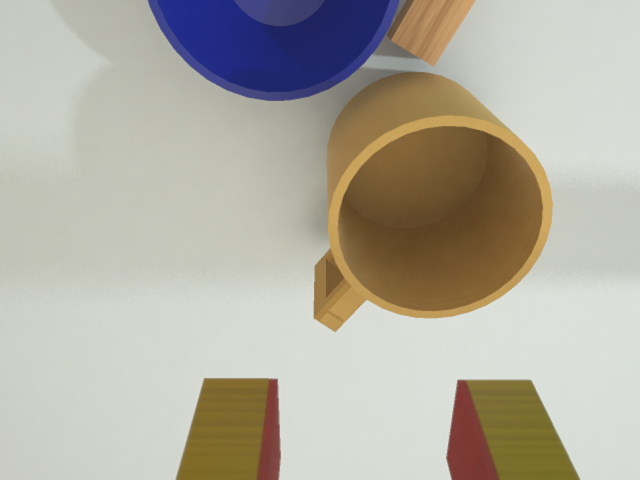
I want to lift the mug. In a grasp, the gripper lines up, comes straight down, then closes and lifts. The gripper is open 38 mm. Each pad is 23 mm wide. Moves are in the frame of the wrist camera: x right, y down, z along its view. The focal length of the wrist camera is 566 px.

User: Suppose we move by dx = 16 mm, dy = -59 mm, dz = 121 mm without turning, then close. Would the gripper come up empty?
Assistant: Yes.

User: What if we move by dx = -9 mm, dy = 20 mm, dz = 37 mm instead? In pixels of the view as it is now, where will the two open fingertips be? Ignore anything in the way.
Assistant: (256, 446) and (388, 447)
